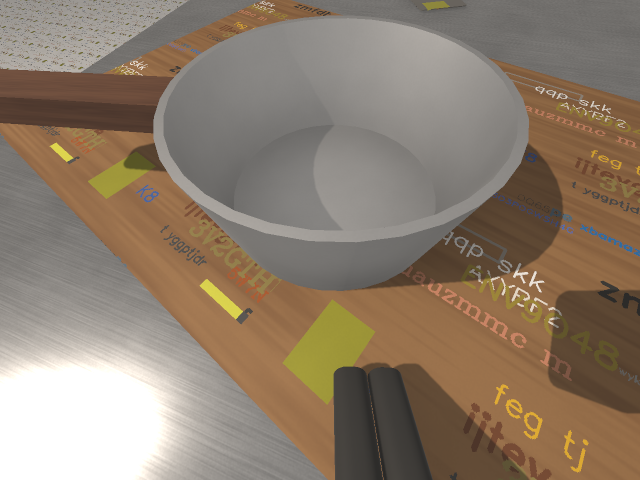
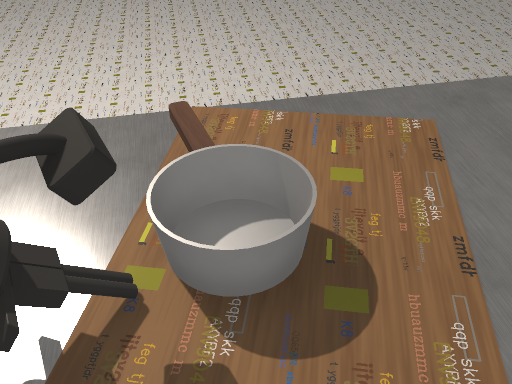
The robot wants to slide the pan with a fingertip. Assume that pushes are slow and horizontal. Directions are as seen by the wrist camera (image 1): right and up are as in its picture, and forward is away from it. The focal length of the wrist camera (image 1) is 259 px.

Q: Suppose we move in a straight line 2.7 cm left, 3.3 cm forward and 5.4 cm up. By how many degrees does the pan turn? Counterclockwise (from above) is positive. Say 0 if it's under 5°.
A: -7

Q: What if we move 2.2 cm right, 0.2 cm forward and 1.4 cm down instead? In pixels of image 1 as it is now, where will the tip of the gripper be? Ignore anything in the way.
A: (422, 408)
